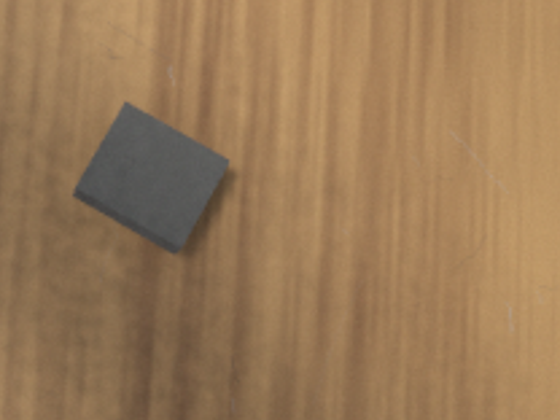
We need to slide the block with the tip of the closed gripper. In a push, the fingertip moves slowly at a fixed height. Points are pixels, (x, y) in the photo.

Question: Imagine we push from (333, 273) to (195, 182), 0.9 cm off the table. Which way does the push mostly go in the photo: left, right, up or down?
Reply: left

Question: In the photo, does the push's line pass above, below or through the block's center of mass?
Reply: Above it

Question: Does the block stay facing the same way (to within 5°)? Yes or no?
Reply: No
